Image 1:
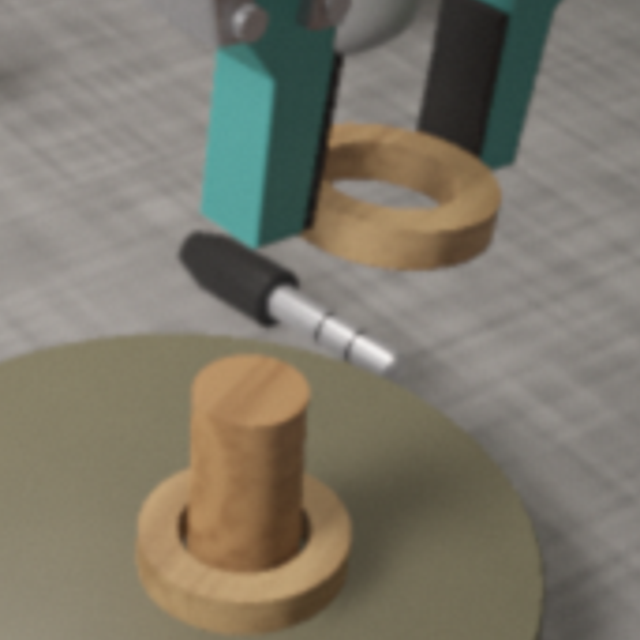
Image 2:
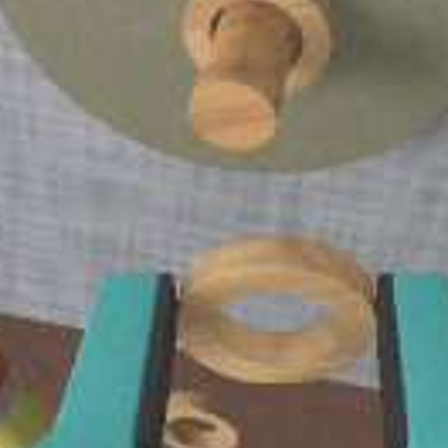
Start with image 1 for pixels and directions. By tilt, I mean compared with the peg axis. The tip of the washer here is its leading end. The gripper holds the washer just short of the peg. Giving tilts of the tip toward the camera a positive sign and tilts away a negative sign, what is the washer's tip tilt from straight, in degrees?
+5°

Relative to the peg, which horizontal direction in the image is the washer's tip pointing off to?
Left

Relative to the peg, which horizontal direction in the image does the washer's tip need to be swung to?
Right

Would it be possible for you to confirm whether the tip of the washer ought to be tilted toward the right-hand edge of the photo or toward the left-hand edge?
It ought to be tilted toward the right-hand edge.

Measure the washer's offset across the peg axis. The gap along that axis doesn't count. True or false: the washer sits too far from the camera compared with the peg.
True

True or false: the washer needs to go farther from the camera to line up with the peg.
False

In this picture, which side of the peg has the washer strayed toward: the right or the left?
It has strayed toward the right.

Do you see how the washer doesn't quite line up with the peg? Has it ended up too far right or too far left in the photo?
It's ended up too far right.
